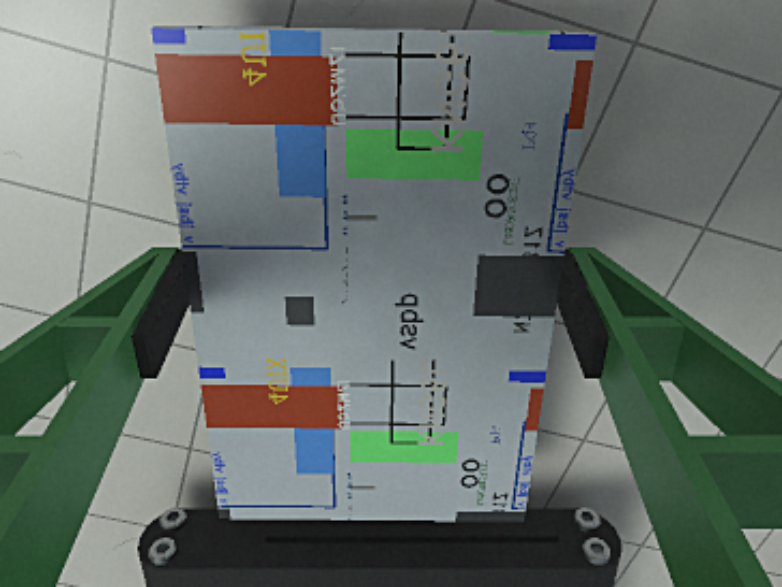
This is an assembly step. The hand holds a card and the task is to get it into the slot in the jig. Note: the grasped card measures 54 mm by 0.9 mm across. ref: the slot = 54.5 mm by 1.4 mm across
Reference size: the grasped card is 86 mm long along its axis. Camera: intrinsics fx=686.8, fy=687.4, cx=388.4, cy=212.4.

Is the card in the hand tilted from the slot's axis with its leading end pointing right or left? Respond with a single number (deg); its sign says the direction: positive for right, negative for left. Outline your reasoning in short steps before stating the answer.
Leading end at [371, 518]
50 mm back along its center line: [373, 280]
If it were straight, that would be at [368, 279]
The difference has a component of 5.2 px right
At about 6.88 px/mm, that's 5.2 / 6.88 = 0.8 mm
Its rear end leans asin(0.8 / 50) = 1° that way, so its leading end points left
Answer: -1
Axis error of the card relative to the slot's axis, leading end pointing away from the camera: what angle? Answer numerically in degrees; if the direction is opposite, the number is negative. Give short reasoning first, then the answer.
If it were straight, the card would be seen about 39° from end-on
It's seen about 39° from end-on
Its rear end leans 39 - 39 = 0°
Answer: 0
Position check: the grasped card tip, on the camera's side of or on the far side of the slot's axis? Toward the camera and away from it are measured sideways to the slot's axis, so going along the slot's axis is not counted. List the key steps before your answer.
Leading end at [371, 518], slot at [412, 539]
Gap along the axis ≈ 7.8 mm
Pushed straight in, it lands at [372, 548]
Its miss has a component of 9.0 px towards the camera
Scale that way ≈ 4.77 px/mm
Offset = 9.0 / 4.77 = 1.9 mm
Answer: camera's side
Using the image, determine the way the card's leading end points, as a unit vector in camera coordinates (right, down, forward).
[-0.01, 0.89, 0.45]
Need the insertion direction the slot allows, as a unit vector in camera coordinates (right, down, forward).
[0.00, 0.89, 0.45]
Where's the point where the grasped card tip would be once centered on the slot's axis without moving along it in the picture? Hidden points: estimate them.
[412, 510]
